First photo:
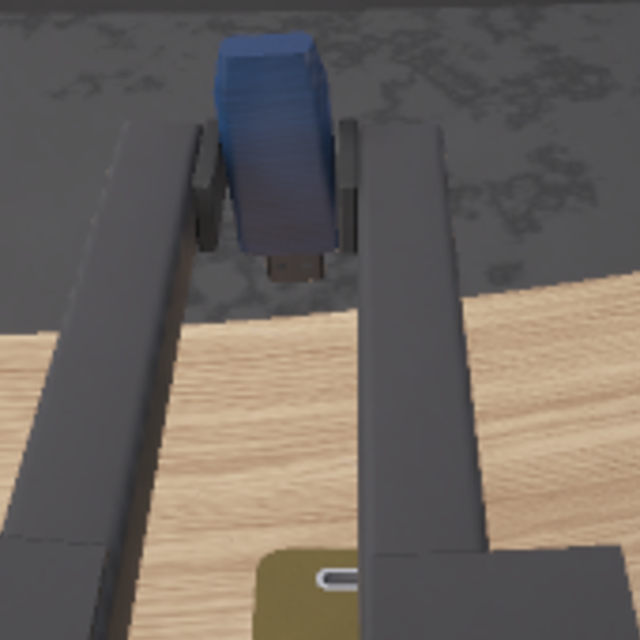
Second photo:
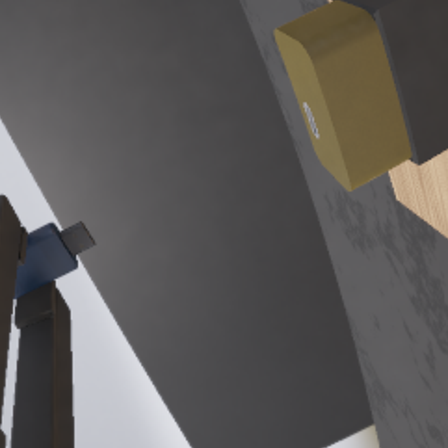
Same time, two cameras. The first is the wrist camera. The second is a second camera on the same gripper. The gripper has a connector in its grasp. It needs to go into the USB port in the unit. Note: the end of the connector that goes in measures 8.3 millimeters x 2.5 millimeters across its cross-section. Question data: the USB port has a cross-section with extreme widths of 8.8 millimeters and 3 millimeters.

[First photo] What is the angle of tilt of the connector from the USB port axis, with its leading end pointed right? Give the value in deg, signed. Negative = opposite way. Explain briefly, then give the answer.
Leading end at [297, 277]
30 mm back along its center line: [273, 107]
If it were straight, that would be at [285, 102]
The difference has a component of 12.3 px left
At about 7.58 px/mm, that's 12.3 / 7.58 = 1.6 mm
Its tail end leans asin(1.6 / 30) = 3° that way, so its leading end points right
Answer: 3
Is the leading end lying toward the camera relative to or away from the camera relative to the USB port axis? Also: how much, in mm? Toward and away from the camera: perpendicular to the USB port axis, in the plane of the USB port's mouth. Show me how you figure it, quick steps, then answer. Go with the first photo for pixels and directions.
The first photo: leading end at [297, 277], USB port at [347, 578]
The second photo: leading end at [88, 233], USB port at [311, 120]
Let g be the gap along the axis, d the offset away from the first photo's camera, and s the offset to the right in the first photo
s ≈ -4.9 mm
In the first photo it looks 44.1 mm out along the axis: 0.6 g + 0.8 d + 0.01 s = 44.1
In the second photo it looks 65.1 mm out along the axis: 0.97 g + 0.21 d - 0.09 s = 65.1
Solving: g = 65.3 mm, d = 6.2 mm
Answer: Away, 6.2 mm
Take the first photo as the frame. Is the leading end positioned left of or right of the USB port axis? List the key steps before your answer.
Leading end at [297, 277], USB port at [347, 578]
Gap along the axis ≈ 65.1 mm
Pushed straight in, it lands at [317, 553]
Its miss has a component of 28.4 px left
Scale that way ≈ 5.81 px/mm
Offset = 28.4 / 5.81 = 4.9 mm
Answer: Left
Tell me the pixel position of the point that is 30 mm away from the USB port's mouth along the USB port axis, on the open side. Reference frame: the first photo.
[341, 467]
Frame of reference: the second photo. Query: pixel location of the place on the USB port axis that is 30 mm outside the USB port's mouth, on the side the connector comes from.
[206, 171]
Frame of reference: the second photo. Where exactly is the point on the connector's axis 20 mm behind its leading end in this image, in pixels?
[24, 265]
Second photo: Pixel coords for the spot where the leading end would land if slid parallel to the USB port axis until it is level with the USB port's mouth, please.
[308, 129]
